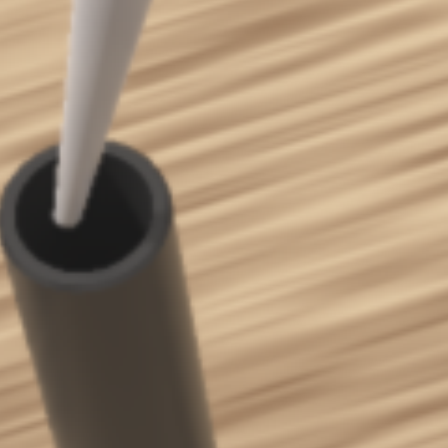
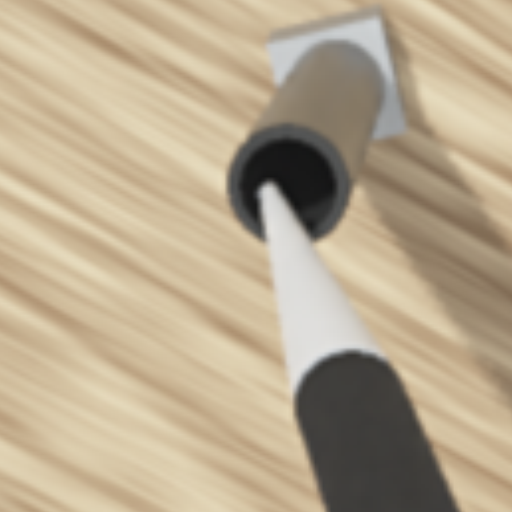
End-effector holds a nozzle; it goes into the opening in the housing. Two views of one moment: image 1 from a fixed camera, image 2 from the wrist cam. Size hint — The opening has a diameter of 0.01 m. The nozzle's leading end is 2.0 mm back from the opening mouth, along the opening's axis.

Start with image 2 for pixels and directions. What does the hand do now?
Tilt the nozzle's rear end 12 degrees to the left and 7 degrees toward the top of the picture, pivoting on its tip. Move the nozzle 0.0018 m to the right. Then guide it straight in.
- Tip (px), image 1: [67, 216]
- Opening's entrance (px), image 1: [83, 211]
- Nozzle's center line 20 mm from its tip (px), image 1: [102, 42]
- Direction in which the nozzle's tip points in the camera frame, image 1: [-0.11, 0.47, 0.88]
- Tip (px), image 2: [269, 193]
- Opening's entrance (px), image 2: [288, 187]
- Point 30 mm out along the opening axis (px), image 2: [257, 249]
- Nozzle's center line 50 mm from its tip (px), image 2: [342, 383]
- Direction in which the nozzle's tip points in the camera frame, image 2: [-0.19, -0.46, 0.87]
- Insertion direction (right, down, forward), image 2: [0.02, -0.35, 0.93]
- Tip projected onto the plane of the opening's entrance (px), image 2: [270, 189]
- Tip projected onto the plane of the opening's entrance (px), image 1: [70, 230]
